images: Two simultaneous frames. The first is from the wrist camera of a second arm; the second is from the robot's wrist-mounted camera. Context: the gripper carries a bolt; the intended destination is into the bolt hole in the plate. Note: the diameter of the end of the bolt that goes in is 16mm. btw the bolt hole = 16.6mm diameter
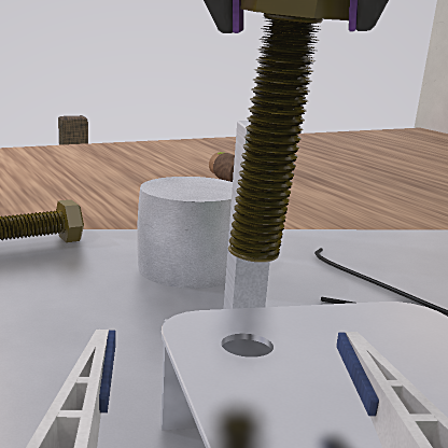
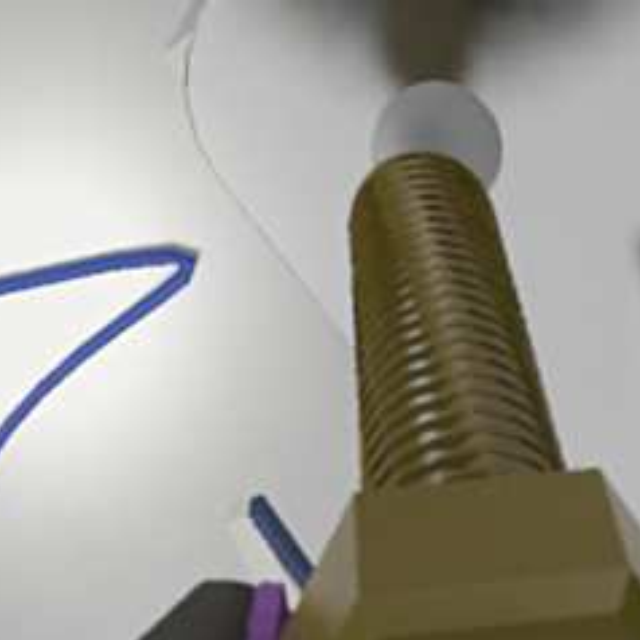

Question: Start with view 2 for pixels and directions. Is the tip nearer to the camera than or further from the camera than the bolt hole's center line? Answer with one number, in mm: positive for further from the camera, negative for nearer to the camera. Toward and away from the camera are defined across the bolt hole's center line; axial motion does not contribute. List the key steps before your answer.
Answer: View 2: tip at (422, 222), bolt hole at (437, 152)
View 1: tip at (253, 253), bolt hole at (247, 344)
Let g be the gap along the axis, d the offset away from view 2's camera, and s the offset to the right in view 2
s ≈ -1.7 mm
In view 2 it looks 6.9 mm out along the axis: 0.33 g + 0.94 d + 0.01 s = 6.9
In view 1 it looks 27.8 mm out along the axis: 0.9 g - 0.42 d - 0.13 s = 27.8
Solving: g = 29.3 mm, d = -2.9 mm
Answer: -2.9

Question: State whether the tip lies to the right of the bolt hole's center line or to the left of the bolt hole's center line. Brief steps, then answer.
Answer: Tip at (422, 222), bolt hole at (437, 152)
Gap along the axis ≈ 29.4 mm
Pushed straight in, it lands at (424, 126)
Its miss has a component of 13.4 px to the left
Scale that way ≈ 8.03 px/mm
Offset = 13.4 / 8.03 = 1.7 mm
Answer: Left

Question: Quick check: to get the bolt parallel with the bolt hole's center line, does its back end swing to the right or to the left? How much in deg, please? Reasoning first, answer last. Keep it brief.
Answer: Tip at (422, 222)
50 mm back along its center line: (465, 496)
If it were straight, that would be at (414, 494)
The difference has a component of 51.0 px to the right
At about 13.35 px/mm, that's 51.0 / 13.35 = 3.8 mm
Its back end leans asin(3.8 / 50) = 4° that way, so its tip points to the left
Answer: 4 degrees left

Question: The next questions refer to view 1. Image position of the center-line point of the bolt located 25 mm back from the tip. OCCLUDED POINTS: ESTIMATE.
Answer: (266, 171)

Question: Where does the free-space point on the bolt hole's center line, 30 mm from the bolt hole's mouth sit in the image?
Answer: (255, 254)

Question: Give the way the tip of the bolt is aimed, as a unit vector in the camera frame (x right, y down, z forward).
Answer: [-0.09, 0.89, 0.45]

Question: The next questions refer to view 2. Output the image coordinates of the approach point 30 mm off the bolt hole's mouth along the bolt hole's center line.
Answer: (437, 253)

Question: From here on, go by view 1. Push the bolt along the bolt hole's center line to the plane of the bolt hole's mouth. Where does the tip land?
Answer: (245, 340)

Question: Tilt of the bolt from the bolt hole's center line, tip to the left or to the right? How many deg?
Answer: 4 degrees left

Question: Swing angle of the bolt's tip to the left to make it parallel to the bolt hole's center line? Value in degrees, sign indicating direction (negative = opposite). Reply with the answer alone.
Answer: -4

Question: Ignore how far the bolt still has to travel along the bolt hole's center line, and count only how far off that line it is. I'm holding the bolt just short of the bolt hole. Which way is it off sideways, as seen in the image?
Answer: Left.

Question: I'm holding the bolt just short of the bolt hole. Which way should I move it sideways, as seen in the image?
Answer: Right.
